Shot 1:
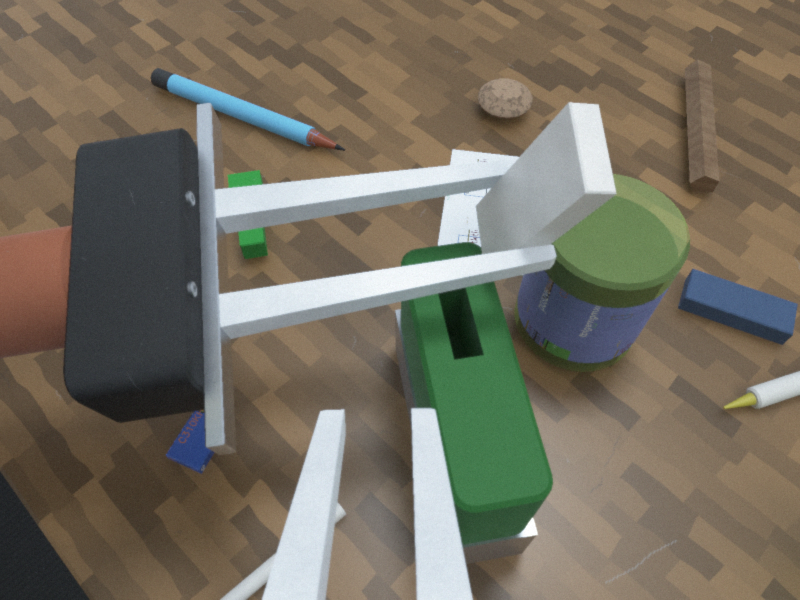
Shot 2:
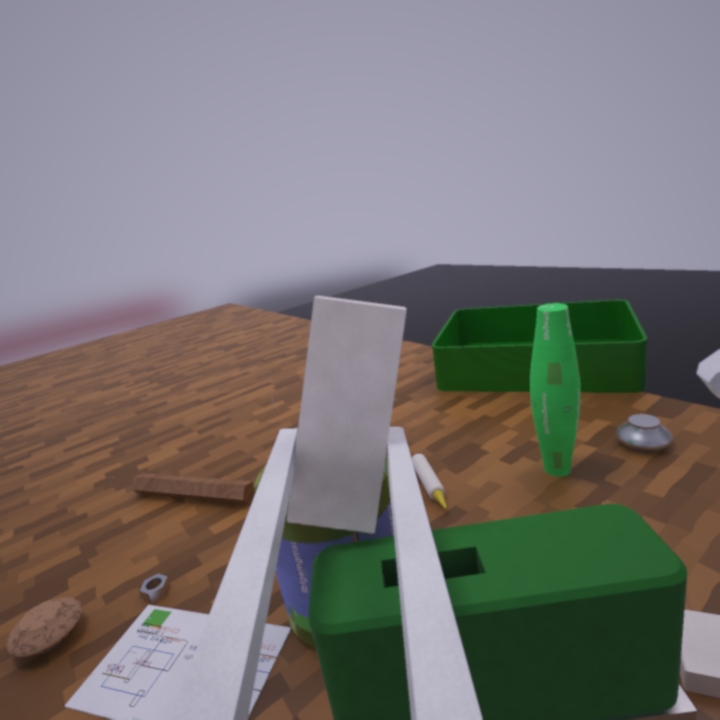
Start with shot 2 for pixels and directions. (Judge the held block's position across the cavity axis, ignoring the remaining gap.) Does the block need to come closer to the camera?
Yes.

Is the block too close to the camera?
No.

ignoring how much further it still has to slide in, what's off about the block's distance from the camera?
it's too far

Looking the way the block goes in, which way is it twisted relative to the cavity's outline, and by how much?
Clockwise, 2°

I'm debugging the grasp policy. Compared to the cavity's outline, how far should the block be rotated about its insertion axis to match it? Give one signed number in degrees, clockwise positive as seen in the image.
-2°

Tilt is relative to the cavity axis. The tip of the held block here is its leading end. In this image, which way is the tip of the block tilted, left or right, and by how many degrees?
Left, 17 degrees

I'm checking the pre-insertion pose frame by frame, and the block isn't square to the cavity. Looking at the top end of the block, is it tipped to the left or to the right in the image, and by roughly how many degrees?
To the right, about 17°

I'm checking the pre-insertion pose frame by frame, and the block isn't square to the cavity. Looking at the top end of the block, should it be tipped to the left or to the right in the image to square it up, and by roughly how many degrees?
To the left, about 17°

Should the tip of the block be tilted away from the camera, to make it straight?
Yes

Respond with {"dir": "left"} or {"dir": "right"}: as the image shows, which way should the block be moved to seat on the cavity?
{"dir": "right"}

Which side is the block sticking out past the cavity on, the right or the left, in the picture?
left

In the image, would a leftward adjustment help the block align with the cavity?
No
